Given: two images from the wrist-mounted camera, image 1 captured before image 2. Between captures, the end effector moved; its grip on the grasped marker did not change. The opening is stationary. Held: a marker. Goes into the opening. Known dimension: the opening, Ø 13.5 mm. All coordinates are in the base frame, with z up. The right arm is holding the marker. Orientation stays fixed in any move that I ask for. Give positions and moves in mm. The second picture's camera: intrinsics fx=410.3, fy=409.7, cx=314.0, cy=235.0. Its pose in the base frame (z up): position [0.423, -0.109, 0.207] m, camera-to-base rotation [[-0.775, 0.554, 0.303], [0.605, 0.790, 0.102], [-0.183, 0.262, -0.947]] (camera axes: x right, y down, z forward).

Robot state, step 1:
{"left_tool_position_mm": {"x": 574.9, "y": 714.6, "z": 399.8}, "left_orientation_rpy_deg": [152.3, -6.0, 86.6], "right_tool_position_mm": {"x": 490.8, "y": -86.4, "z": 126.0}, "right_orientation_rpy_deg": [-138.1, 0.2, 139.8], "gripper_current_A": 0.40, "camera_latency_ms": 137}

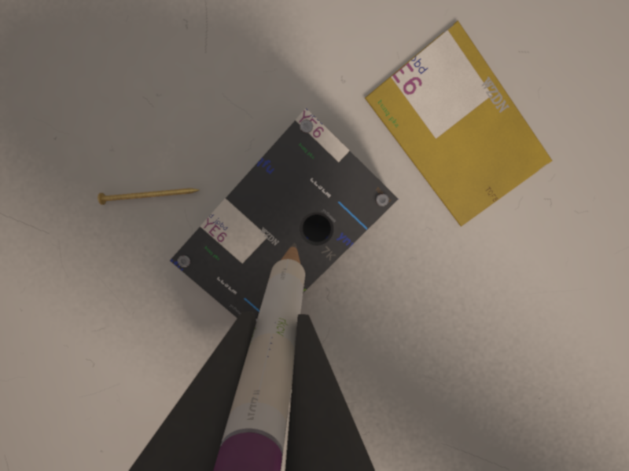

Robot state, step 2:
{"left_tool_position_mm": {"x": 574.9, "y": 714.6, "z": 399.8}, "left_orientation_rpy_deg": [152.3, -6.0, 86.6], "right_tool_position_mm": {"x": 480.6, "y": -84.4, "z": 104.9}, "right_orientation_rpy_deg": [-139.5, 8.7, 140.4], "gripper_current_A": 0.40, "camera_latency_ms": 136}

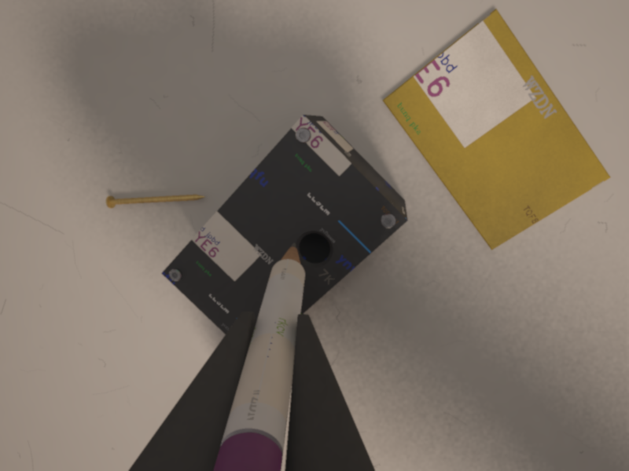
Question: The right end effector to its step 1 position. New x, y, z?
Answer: {"x": 490.8, "y": -86.4, "z": 126.0}
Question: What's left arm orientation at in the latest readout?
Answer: [152.3, -6.0, 86.6]
